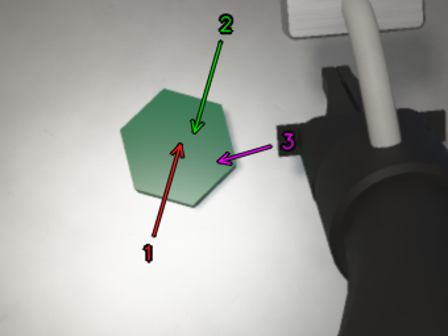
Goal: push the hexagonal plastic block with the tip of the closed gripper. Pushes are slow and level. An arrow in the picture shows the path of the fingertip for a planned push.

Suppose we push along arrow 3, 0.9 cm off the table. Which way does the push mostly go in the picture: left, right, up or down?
left

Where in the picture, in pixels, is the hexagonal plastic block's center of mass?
(179, 149)

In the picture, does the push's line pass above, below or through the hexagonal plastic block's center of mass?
Below it

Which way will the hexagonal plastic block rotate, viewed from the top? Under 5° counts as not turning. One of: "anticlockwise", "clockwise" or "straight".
clockwise
